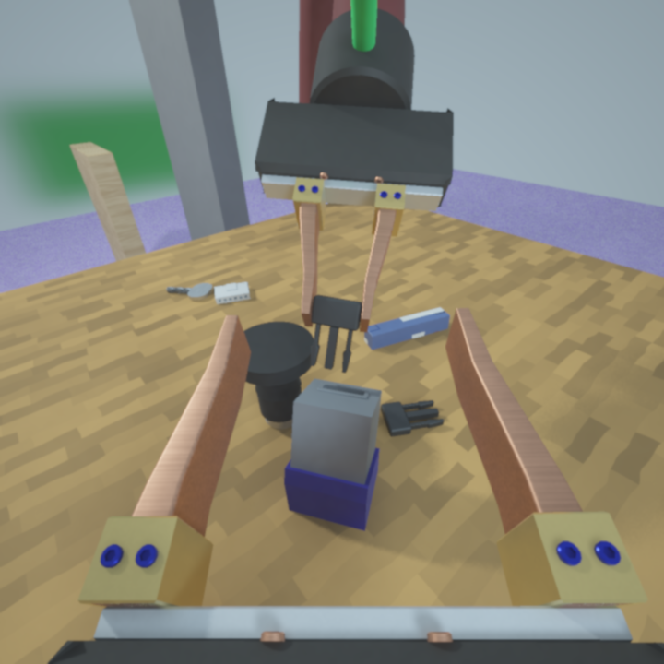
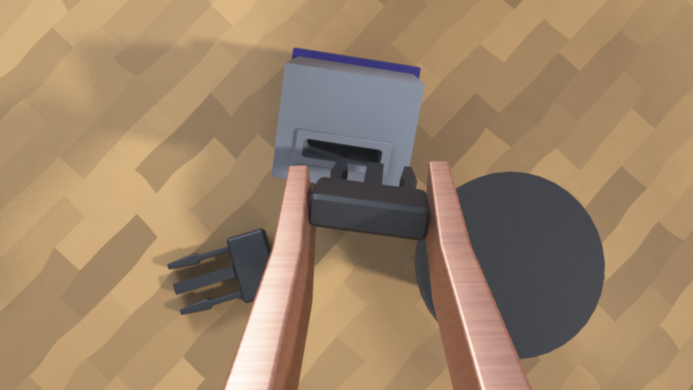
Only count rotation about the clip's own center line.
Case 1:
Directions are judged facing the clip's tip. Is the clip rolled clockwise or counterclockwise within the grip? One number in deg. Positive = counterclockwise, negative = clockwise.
9
